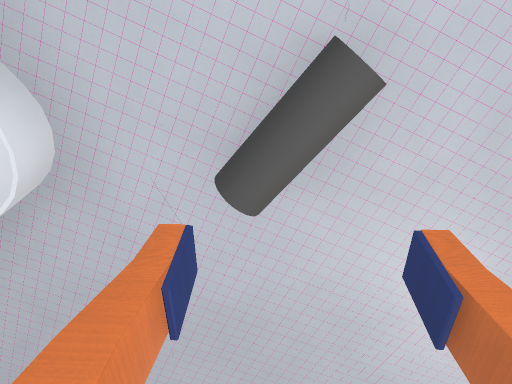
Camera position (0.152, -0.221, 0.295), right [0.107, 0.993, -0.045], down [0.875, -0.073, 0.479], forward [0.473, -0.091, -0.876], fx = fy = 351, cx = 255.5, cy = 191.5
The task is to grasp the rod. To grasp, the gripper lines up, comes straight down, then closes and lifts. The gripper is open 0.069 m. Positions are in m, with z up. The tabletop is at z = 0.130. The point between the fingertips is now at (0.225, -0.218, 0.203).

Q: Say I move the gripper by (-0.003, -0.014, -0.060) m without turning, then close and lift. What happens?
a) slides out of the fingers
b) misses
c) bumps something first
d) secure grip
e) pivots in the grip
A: d

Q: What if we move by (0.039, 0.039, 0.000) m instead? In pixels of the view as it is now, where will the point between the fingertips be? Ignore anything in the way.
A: (411, 328)

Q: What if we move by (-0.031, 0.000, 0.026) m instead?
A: (301, 215)

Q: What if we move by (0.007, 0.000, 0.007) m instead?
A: (302, 281)

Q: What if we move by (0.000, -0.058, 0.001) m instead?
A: (129, 262)

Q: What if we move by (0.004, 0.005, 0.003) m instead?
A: (318, 266)

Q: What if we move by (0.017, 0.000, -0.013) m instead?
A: (299, 264)

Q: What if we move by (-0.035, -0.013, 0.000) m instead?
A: (249, 154)
